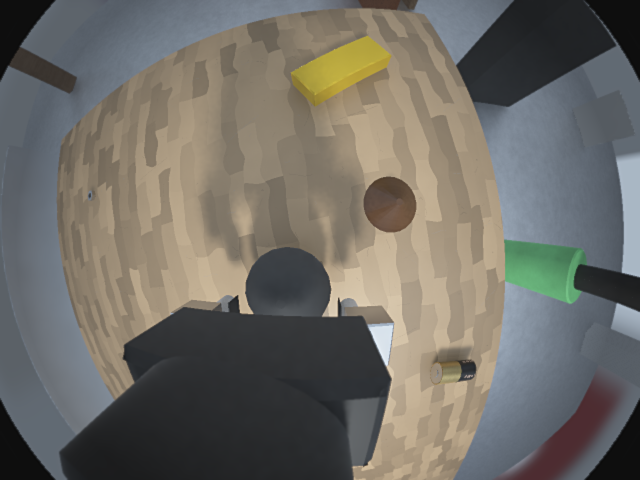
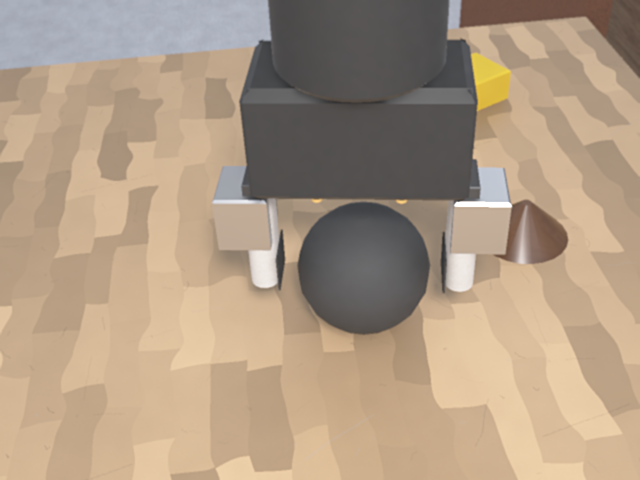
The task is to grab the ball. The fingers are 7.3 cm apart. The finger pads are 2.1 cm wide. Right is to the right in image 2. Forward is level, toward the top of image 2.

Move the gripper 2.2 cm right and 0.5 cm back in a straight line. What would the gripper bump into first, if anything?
The ball
